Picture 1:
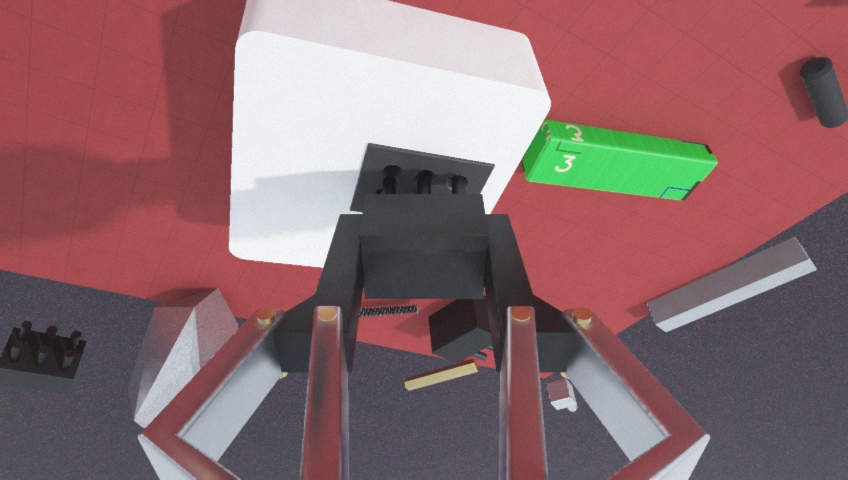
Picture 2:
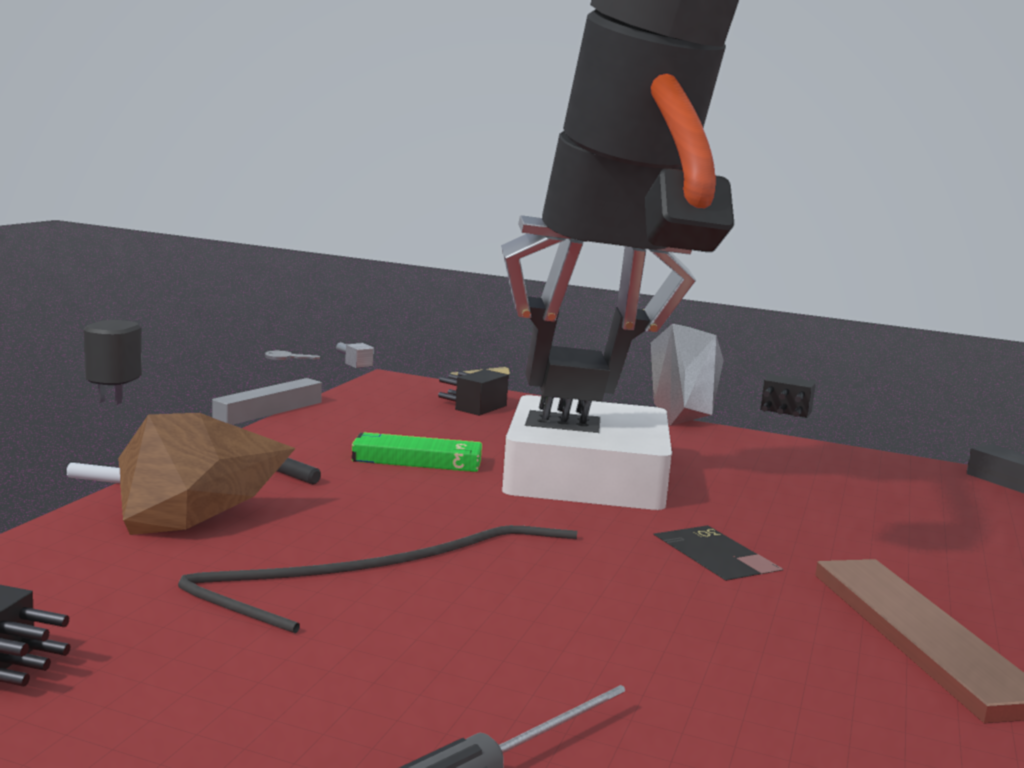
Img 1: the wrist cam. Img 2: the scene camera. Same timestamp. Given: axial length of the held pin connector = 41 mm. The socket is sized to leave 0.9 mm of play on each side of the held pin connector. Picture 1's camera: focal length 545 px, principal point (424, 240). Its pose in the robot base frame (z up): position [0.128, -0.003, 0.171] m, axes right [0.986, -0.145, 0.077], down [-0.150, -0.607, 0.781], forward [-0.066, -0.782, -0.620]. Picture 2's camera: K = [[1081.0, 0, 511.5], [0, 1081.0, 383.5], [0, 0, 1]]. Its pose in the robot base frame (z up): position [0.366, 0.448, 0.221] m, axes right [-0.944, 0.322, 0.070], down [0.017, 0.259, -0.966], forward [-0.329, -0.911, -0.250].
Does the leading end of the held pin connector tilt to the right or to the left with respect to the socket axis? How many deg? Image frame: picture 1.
Right, 3°
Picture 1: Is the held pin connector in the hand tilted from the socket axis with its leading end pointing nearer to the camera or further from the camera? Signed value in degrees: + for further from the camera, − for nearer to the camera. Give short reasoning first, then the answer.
If it were straight, the held pin connector would be seen about 47° from end-on
It's seen about 32° from end-on
Its back end leans 47 - 32 = 15° nearer to the camera, so its leading end points further from the camera
=> 15
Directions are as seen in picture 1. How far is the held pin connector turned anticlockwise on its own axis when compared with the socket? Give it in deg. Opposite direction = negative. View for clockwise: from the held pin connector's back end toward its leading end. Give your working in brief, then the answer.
Across its leading end, its midline runs from (385, 195) to (462, 195)
Matched to the socket, that would run from (386, 186) to (460, 204)
So it's rolled about 16° anticlockwise
=> 16
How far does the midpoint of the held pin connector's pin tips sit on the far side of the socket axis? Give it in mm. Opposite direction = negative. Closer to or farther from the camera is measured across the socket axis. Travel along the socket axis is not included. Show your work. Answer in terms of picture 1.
Picture 1: leading end at (423, 195), socket at (420, 189)
Picture 2: leading end at (562, 415), socket at (563, 420)
Let g be the gap along the axis, d the offset away from picture 1's camera, and s the offset to the right in picture 1
s ≈ 1.1 mm
In picture 1 it looks 2.2 mm out along the axis: 0.72 g + 0.69 d = 2.2
In picture 2 it looks 3.0 mm out along the axis: 0.96 g + 0.26 d - 0.09 s = 3.0
Solving: g = 3.3 mm, d = -0.3 mm
=> -0.3
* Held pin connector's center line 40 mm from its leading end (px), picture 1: (423, 266)
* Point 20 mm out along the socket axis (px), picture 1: (424, 232)
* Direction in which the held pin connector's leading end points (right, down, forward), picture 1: [0.00, -0.60, 0.80]
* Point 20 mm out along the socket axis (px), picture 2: (566, 388)
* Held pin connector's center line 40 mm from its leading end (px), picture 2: (576, 358)
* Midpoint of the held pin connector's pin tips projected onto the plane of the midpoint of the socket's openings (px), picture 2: (561, 420)
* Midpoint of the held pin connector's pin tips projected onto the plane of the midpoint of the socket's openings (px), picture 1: (423, 189)
